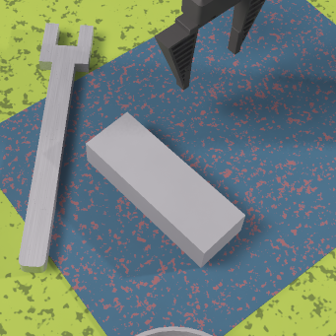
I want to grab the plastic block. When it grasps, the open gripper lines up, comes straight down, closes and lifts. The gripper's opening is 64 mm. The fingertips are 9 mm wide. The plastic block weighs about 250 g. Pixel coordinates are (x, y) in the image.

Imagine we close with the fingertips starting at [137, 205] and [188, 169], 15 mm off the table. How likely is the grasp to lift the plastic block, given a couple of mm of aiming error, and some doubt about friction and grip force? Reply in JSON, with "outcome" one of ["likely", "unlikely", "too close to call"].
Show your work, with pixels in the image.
Way in: clear.
The fingers overlap it by 17 mm from their tips.
Width at the pads: 55 mm
Once gripped, the pads press on it about 5° from head-on.
Weight: about 250 g
Center of mass: [162, 186], 1 mm horizontally from the middle of where it's gripped
The pads can hold that.
Answer: {"outcome": "likely"}
